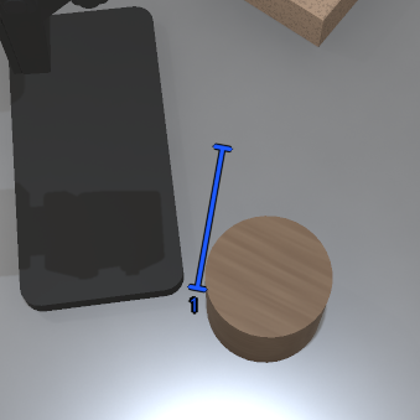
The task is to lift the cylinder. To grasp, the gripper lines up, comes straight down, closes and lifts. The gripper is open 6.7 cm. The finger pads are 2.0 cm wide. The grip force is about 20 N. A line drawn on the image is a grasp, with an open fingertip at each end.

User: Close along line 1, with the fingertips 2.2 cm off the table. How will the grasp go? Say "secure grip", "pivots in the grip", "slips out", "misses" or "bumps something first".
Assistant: bumps something first
